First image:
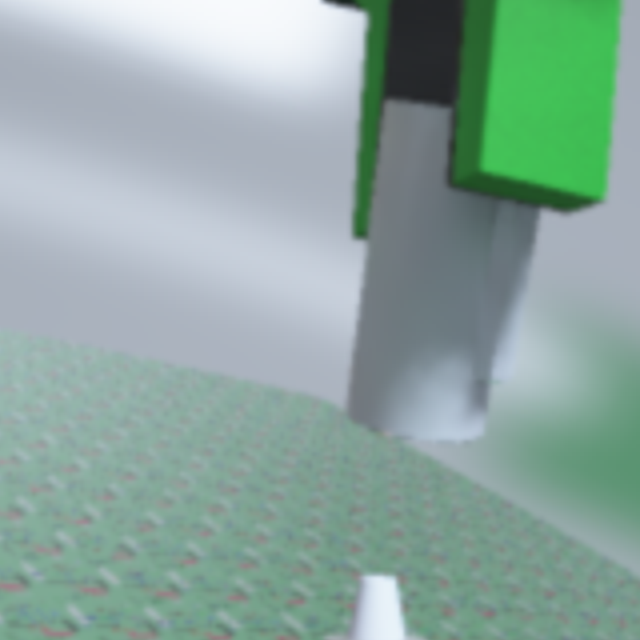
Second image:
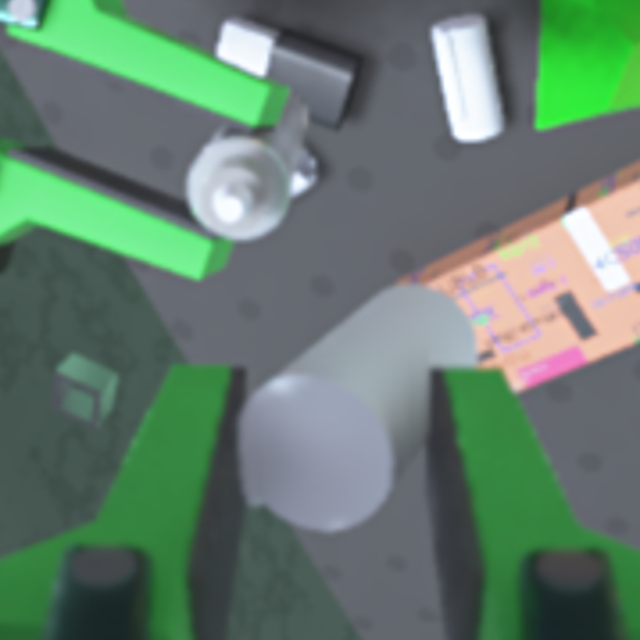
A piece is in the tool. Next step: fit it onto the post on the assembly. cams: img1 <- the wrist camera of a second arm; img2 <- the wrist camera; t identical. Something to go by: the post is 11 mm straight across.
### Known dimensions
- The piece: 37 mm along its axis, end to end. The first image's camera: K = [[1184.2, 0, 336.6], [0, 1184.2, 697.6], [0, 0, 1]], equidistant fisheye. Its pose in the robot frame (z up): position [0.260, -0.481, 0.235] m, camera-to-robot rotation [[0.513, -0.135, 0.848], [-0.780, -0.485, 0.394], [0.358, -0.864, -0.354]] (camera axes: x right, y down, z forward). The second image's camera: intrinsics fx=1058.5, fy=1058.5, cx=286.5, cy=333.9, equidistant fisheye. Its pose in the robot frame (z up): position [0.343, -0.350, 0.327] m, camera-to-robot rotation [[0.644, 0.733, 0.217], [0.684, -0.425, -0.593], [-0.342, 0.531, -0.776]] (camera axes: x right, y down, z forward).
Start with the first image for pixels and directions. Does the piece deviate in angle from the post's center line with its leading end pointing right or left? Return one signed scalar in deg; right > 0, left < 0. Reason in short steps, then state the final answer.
Leading end at [414, 422]
20 mm back along its center line: [438, 254]
If it were straight, that would be at [418, 255]
The difference has a component of 19.6 px right
At about 8.73 px/mm, that's 19.6 / 8.73 = 2.2 mm
Its tail end leans asin(2.2 / 20) = 6° that way, so its leading end points left
Final answer: -6
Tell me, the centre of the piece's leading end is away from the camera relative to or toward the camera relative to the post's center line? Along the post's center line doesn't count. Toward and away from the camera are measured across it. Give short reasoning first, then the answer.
The first image: leading end at [414, 422], post at [377, 577]
The second image: leading end at [416, 345], post at [229, 209]
Let g be the gap along the axis, d the offset away from the first image's camera, and s the offset to the right in the first image
s ≈ 3.4 mm
In the first image it looks 18.4 mm out along the axis: 1.0 g + 0.07 d = 18.4
In the second image it looks 28.9 mm across the axis (right is positive): 1.0 d + 0.07 s = 28.9
Solving: g = 16.4 mm, d = 28.7 mm
Final answer: Away
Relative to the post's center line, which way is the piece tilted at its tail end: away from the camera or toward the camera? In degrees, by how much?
Toward, 19°
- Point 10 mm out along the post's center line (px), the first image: [380, 470]
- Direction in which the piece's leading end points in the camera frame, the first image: [-0.12, 0.87, 0.48]
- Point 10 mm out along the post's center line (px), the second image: [221, 225]
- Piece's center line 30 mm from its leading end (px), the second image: [336, 430]
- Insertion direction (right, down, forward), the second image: [0.05, -0.32, 0.95]
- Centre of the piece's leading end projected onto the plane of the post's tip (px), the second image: [408, 307]
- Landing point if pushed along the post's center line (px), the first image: [410, 561]
